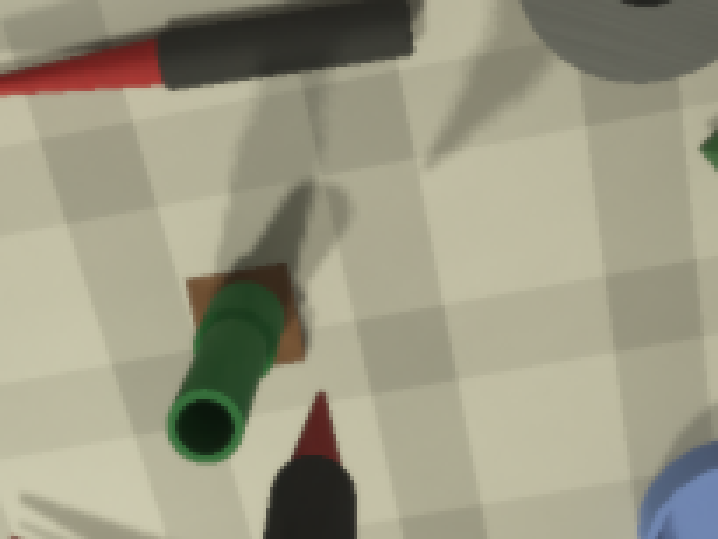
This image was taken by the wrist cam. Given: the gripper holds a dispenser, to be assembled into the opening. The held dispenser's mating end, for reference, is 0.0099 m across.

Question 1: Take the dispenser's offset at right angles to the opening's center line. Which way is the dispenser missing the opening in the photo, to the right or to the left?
It's missing it to the right.

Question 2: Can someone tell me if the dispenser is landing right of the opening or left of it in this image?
It's landing right of it.

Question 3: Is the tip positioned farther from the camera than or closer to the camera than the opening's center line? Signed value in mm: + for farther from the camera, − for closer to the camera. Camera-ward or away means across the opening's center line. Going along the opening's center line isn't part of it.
-13

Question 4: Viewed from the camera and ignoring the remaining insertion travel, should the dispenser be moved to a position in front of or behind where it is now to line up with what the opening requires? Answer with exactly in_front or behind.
behind

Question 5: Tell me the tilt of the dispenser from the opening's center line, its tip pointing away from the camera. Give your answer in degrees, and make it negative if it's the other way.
+1

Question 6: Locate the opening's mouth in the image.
(205, 427)

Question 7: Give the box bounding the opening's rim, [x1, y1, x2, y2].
[175, 398, 234, 455]

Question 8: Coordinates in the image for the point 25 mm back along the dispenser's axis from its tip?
(317, 440)

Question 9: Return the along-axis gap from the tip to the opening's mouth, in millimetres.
5

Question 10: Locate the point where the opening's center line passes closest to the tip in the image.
(201, 436)

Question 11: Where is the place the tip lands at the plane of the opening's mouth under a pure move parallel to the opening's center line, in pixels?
(322, 386)
